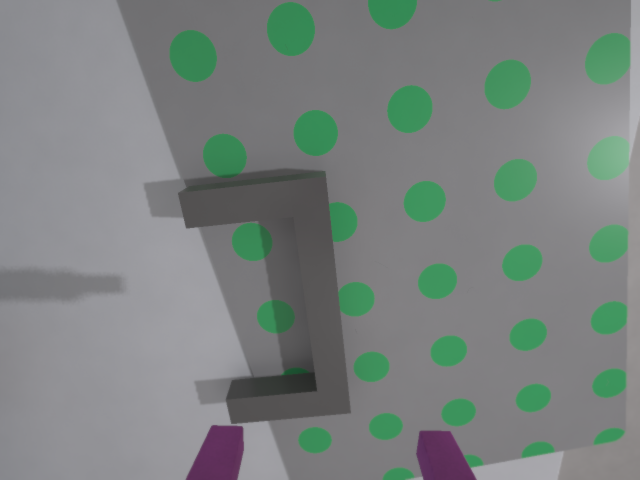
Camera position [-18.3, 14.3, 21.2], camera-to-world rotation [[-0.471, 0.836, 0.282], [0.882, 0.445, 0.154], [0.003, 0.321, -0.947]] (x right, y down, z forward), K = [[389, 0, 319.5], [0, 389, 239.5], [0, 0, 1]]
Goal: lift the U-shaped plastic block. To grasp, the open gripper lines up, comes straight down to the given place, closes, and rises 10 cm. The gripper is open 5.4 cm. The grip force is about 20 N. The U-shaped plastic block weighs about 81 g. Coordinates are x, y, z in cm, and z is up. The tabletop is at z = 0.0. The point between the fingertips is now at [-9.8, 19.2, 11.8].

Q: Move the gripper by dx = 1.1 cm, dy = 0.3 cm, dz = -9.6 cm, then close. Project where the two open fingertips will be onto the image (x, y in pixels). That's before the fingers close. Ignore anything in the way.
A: [273, 313] and [370, 316]

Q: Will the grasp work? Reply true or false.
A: false

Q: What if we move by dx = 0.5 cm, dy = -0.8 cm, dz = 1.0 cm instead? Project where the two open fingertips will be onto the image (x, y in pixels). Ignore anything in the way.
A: [203, 469] and [392, 473]

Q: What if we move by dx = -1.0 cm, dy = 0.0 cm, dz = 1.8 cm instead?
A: [246, 469] and [454, 473]

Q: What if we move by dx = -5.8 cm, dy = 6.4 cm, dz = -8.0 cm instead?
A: [442, 272] and [552, 275]
